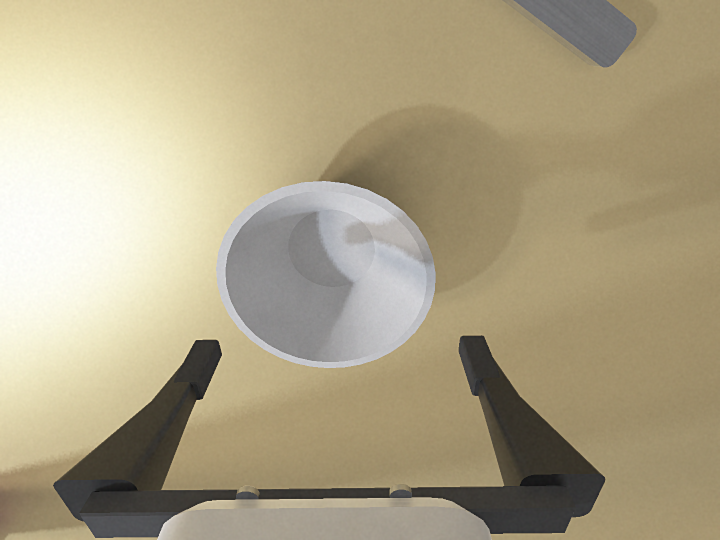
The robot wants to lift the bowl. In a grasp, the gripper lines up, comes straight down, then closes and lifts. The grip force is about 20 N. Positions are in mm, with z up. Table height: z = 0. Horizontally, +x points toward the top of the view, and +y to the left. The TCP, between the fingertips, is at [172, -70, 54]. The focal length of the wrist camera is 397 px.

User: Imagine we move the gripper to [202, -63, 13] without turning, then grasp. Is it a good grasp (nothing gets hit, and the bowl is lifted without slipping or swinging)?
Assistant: Yes.

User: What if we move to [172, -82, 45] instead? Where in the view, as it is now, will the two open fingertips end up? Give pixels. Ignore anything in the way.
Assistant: [258, 332] and [484, 328]

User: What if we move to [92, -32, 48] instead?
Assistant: [175, 465] and [357, 463]
